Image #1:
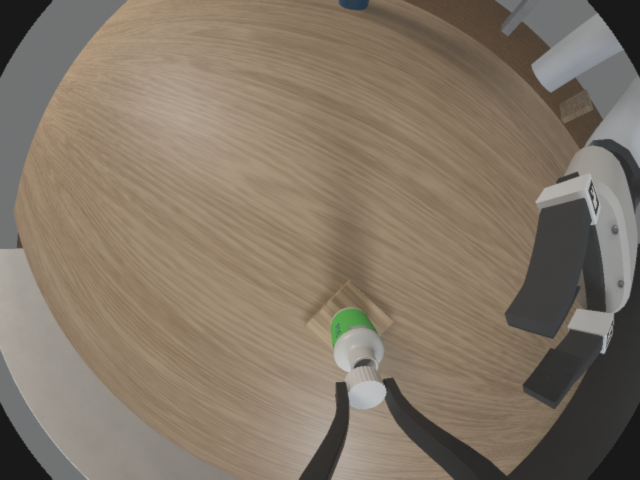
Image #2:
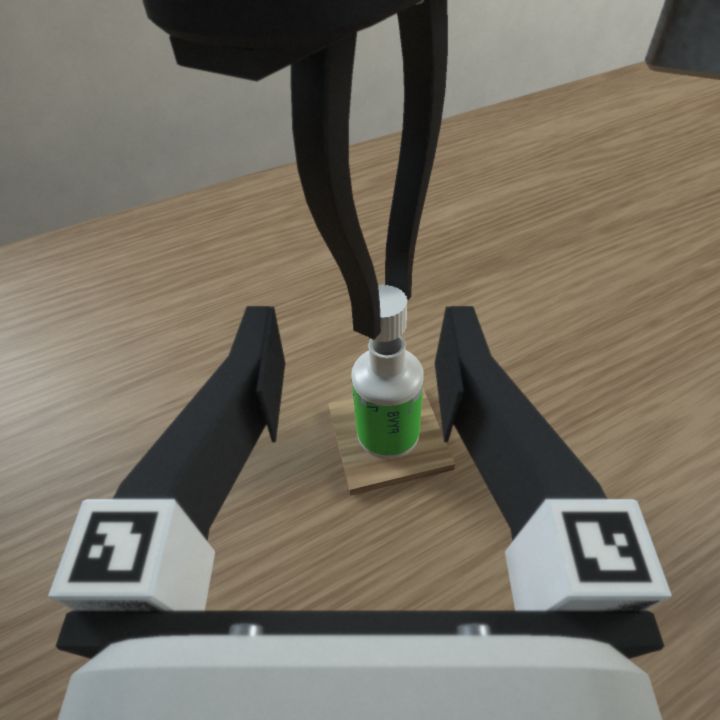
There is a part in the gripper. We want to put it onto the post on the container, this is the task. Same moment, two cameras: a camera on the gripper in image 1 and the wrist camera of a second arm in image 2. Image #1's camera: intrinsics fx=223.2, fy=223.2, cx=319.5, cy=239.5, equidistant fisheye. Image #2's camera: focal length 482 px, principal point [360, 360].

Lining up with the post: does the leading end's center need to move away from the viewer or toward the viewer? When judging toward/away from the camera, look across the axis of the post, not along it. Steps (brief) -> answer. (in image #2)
Image #2: leading end at [383, 325], post at [387, 344]
Image #1: leading end at [362, 380], post at [365, 368]
Let g be the gap along the axis, d the offset away from image #2's camera, and s the offset to the right in image #2
s ≈ -1.7 mm
In image #2 it looks 9.0 mm out along the axis: 0.69 g + 0.72 d = 9.0
In image #1 it looks -3.9 mm across the axis (right is positive): -0.98 d - 0.22 s = -3.9
Solving: g = 8.5 mm, d = 4.4 mm
=> toward

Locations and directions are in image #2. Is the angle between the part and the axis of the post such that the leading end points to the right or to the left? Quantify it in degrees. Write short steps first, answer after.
Leading end at [383, 325]
10 mm back along its center line: [382, 309]
If it were straight, that would be at [382, 309]
The difference has a component of 0.0 px to the right
At about 2.2 px/mm, that's 0.0 / 2.2 = 0.0 mm
Its rear end leans asin(0.0 / 10) = 0° that way
=> 0°

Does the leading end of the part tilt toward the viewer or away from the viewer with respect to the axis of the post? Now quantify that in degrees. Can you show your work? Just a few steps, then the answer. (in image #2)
If it were straight, the part would be seen about 46° from end-on
It's seen about 46° from end-on
Its rear end leans 46 - 46 = 0°
=> 0°
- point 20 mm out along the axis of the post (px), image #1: [371, 386]
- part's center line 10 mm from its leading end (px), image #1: [365, 390]
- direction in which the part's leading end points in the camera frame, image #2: [0.05, 0.67, 0.74]
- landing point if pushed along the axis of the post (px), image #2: [383, 337]
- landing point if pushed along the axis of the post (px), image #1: [360, 373]

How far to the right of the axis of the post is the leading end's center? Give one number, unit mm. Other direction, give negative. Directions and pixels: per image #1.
-3.9
